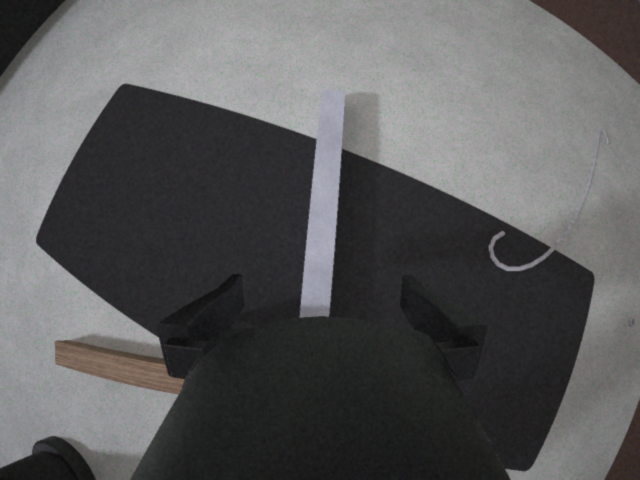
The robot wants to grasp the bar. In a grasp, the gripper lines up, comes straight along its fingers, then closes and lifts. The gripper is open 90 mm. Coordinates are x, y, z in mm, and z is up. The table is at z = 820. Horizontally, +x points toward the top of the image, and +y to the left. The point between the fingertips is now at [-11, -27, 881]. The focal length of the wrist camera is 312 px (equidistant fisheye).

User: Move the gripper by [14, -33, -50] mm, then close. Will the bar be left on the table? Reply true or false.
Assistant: true

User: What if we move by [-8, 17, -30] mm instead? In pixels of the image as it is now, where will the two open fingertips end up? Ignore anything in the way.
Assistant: [229, 303] and [364, 305]

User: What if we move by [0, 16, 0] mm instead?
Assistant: [216, 289] and [372, 291]

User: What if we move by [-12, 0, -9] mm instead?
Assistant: [246, 311] and [398, 311]

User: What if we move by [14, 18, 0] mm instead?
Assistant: [214, 265] and [369, 266]
